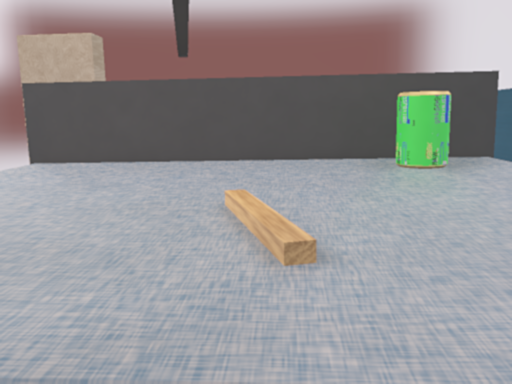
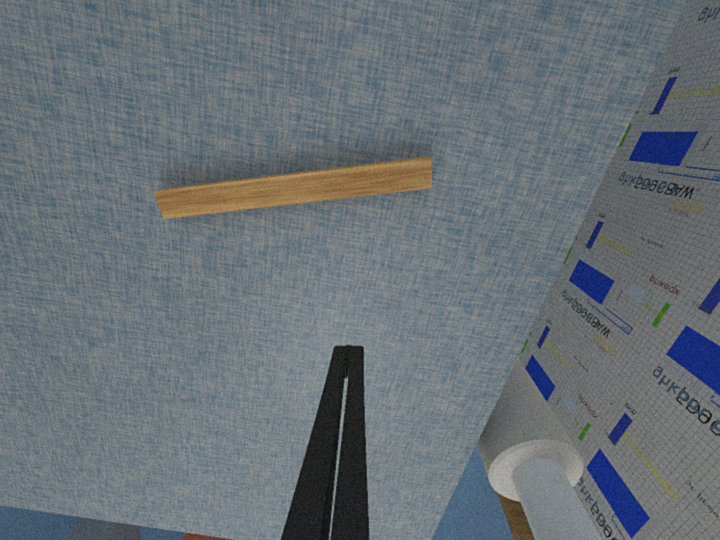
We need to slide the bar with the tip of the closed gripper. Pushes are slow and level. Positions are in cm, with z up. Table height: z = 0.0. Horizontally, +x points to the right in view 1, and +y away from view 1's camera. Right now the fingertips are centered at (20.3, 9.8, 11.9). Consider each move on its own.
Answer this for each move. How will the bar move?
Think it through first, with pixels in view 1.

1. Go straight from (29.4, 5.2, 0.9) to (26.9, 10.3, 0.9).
Center of mass: (259, 217)
Path: (346, 250) to (294, 229)
The line of the push goes through the center of mass.
That leaves almost no lever to turn it.
Answer: It slides along with almost no turn.

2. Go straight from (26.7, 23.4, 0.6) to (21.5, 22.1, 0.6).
Center of mass: (259, 217)
Path: (280, 198) to (223, 201)
Looking along the push, its line passes 7.7 cm right of the center of mass.
Pushing on the right turns it counterclockwise.
Answer: It slides, and turns counterclockwise by about 15° (seen from above).
